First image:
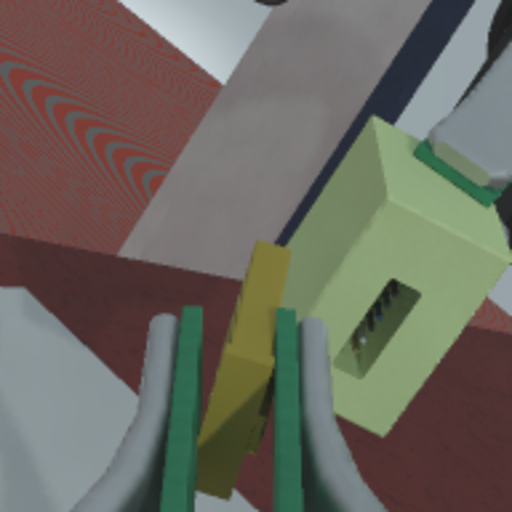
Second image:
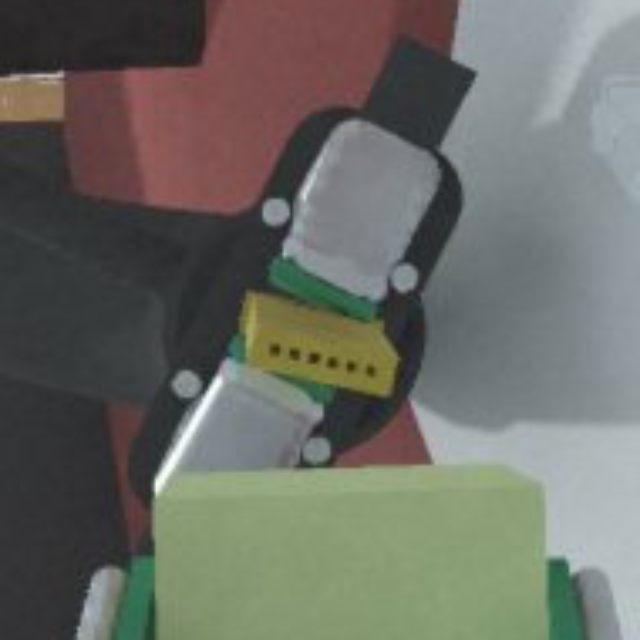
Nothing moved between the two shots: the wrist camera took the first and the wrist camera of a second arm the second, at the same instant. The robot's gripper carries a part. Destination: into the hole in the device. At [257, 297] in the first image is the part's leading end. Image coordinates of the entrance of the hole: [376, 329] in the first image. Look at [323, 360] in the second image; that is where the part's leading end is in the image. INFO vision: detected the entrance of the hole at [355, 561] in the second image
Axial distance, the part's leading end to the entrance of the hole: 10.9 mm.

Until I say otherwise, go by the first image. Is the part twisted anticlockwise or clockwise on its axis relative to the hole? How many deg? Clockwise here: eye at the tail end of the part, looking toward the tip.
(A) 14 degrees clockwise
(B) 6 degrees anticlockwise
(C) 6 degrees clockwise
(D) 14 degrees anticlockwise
D

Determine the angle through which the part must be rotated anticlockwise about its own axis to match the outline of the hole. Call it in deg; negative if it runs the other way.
-14

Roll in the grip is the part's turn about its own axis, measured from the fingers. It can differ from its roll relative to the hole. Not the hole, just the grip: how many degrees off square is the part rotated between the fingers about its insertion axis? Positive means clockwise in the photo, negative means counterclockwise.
15°

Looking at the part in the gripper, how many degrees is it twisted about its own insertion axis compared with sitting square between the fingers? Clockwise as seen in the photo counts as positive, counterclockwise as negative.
15°

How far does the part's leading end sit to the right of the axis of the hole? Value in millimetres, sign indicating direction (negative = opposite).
-15

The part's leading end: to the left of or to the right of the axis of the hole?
Left

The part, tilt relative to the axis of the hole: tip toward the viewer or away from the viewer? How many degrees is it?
Away, 4 degrees

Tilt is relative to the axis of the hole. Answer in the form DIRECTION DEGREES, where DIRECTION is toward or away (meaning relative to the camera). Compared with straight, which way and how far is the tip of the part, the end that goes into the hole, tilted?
away 4

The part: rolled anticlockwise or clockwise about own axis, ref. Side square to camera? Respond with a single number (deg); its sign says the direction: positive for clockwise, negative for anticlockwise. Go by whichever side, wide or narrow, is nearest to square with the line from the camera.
4

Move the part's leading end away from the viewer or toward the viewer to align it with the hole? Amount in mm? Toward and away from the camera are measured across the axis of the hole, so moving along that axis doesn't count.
Away, 13 mm

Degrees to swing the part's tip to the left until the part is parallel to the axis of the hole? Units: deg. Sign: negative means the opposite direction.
6

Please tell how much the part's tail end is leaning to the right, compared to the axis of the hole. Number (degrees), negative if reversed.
-6
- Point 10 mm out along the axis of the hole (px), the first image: [382, 372]
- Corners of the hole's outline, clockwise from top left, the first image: [391, 277], [423, 293], [361, 380], [330, 365]
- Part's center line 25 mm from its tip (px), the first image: [232, 403]
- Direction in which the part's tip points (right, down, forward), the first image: [0.11, -0.30, 0.95]
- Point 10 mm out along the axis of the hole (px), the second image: [349, 548]
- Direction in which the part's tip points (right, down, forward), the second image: [0.08, 0.11, -0.99]
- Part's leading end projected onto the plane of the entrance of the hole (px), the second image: [327, 362]
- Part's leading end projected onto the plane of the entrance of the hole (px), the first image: [257, 253]

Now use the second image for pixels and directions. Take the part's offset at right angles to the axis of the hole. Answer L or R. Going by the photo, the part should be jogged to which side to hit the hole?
R

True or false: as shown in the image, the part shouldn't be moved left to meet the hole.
True

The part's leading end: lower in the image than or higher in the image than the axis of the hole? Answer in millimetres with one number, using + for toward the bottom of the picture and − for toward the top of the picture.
-19

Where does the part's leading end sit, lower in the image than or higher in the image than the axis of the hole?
Higher

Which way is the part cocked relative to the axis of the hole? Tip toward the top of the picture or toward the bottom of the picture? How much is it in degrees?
Down, 7 degrees

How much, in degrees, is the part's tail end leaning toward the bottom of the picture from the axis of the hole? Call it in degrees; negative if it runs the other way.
-7
